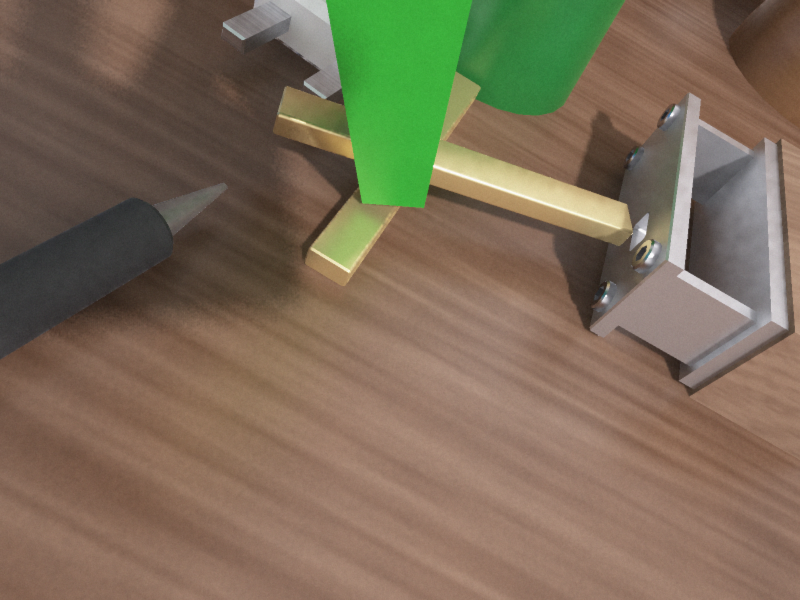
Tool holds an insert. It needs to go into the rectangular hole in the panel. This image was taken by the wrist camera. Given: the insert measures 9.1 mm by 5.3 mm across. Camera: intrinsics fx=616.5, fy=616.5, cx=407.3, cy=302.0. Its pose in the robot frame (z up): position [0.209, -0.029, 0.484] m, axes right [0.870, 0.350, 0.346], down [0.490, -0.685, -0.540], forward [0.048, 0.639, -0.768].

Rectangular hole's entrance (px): [639, 231]
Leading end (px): [623, 225]
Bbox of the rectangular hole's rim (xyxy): [628, 210, 649, 252]
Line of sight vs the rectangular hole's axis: 73°
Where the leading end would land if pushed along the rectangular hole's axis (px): [635, 231]
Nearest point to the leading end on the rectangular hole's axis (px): [627, 224]

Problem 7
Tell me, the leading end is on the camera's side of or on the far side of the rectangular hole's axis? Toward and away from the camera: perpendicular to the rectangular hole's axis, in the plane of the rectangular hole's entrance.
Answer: Far side

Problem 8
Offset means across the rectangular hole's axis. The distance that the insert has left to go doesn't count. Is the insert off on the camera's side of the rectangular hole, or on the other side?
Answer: the other side

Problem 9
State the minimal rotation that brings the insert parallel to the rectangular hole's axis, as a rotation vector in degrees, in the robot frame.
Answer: [0, -1, -19]

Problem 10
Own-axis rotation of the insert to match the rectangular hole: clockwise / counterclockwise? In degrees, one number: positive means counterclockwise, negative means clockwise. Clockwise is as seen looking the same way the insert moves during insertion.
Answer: 0

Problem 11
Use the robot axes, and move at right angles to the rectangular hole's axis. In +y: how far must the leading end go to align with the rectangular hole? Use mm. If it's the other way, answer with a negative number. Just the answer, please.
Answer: -1.6

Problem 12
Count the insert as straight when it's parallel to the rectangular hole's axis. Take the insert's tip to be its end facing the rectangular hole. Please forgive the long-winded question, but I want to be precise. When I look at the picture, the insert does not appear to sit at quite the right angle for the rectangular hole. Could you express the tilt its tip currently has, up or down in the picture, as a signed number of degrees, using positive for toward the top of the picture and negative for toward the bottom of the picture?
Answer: +10°

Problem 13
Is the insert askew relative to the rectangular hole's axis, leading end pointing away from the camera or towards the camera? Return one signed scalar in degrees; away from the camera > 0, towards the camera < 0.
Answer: 16

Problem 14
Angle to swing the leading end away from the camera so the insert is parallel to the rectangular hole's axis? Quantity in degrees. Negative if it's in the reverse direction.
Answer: -16

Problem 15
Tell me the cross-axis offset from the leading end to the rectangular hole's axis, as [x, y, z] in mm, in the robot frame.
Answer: [0.0, -1.6, 1.8]
